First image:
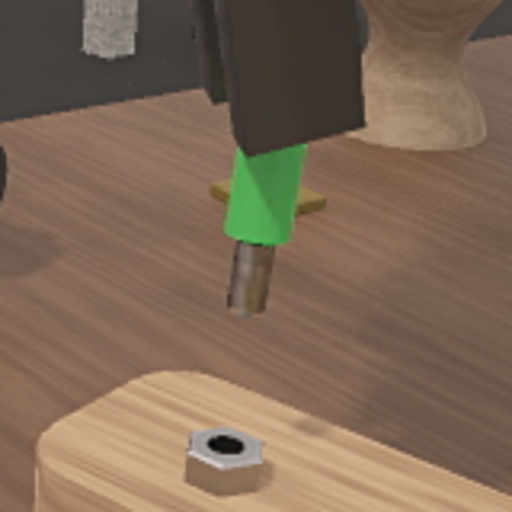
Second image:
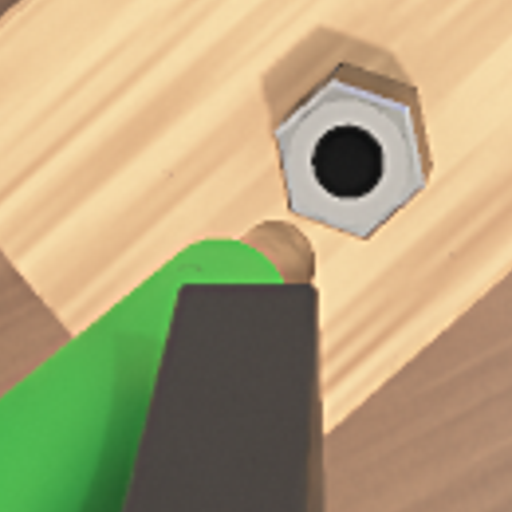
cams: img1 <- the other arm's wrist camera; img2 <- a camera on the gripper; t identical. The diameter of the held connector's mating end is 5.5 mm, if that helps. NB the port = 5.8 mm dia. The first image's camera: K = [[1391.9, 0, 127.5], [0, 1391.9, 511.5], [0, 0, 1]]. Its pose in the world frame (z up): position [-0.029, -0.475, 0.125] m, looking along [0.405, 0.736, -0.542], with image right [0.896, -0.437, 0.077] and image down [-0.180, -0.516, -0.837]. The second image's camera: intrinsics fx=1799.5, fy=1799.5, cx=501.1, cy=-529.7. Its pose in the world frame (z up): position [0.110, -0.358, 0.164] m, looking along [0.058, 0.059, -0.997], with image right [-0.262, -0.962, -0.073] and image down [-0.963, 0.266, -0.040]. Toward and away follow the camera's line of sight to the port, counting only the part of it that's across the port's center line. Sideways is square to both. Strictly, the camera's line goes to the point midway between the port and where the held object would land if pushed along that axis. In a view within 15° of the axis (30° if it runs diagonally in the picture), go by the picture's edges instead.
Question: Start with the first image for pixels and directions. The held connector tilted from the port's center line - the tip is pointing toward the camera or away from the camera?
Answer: toward
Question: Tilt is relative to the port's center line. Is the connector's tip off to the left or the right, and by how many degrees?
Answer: The left, 2°
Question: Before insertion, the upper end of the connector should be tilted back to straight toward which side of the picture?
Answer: Left
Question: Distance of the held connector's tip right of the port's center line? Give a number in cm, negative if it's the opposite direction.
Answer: 0.0
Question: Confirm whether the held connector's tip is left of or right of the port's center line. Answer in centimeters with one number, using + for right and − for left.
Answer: 0.0
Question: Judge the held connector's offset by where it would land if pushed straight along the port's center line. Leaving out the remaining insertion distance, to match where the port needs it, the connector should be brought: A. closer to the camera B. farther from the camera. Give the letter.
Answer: A
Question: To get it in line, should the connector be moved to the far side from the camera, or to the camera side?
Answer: To the camera side, 1 mm.
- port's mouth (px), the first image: x=226, y=445
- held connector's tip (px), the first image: x=244, y=312
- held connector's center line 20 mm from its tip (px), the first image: x=268, y=170
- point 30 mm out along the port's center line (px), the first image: x=251, y=255
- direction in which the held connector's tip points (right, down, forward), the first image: [-0.12, 0.90, 0.41]
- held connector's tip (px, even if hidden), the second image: x=280, y=259
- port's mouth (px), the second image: x=348, y=161
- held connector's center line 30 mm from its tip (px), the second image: x=88, y=443
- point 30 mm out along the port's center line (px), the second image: x=271, y=328
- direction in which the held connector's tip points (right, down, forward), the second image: [0.20, 0.11, 0.97]
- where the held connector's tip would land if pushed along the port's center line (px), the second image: x=332, y=153
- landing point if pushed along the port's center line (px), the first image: x=227, y=440
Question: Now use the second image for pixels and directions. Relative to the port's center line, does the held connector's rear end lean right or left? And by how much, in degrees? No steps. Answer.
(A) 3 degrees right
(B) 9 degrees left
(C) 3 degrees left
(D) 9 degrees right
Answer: B
